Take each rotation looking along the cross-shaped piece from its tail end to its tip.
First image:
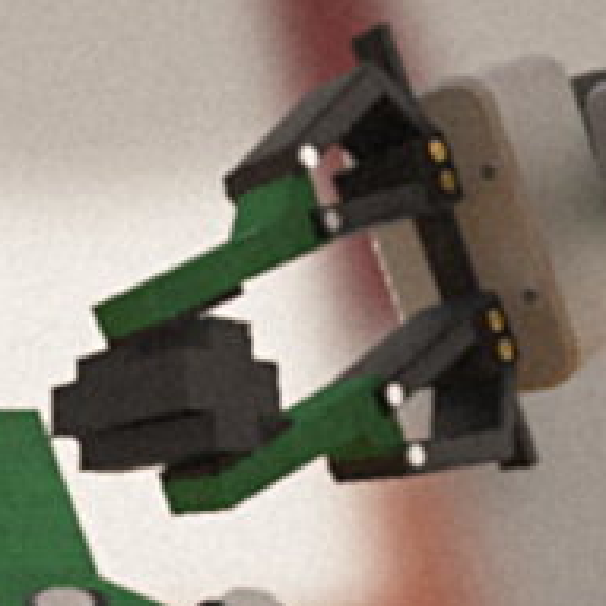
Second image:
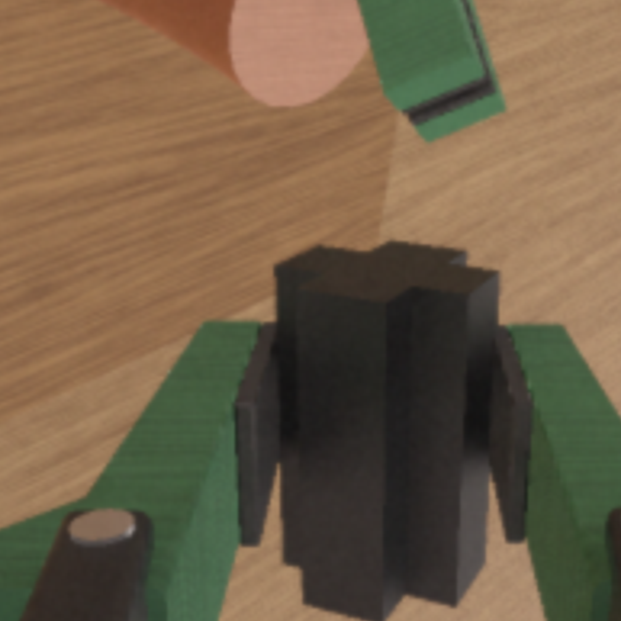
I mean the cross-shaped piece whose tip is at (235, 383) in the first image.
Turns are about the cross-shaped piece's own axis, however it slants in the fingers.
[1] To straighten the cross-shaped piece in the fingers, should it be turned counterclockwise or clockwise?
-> clockwise
